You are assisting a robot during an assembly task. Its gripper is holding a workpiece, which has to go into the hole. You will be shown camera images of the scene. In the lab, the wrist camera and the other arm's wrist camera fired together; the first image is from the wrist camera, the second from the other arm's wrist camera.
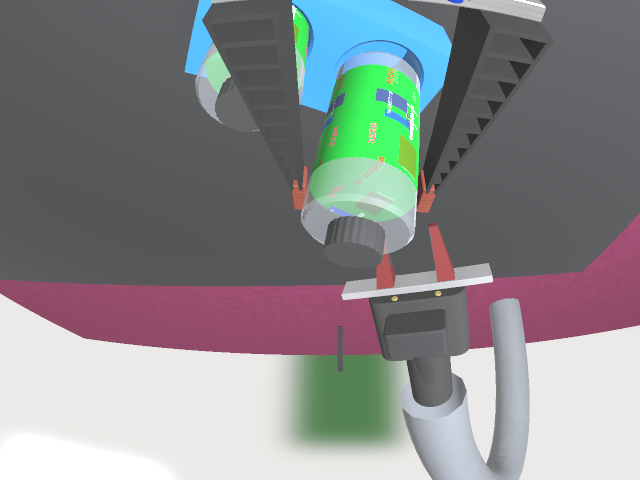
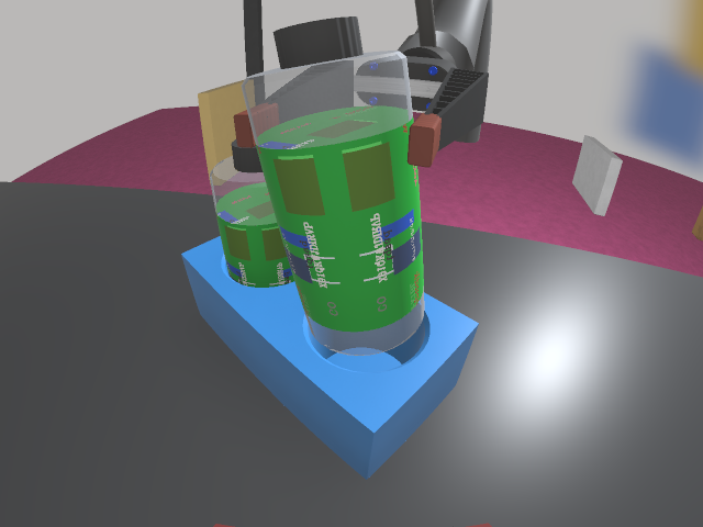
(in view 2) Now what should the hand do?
Tilt the workpiece's back end 9.6 degrees right, pivoting on its leading end. Then push it straight in.
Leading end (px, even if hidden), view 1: (378, 84)
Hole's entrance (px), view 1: (378, 79)
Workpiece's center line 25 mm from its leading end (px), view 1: (374, 110)
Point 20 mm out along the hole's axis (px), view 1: (381, 99)
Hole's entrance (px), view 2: (366, 322)
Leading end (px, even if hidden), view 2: (366, 313)
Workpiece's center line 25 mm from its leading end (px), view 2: (358, 267)
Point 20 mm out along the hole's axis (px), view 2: (369, 287)
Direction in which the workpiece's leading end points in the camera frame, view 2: [0.15, 0.81, 0.57]
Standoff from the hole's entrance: 0.005 m
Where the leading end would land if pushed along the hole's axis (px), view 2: (365, 321)
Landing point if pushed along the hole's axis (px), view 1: (377, 79)
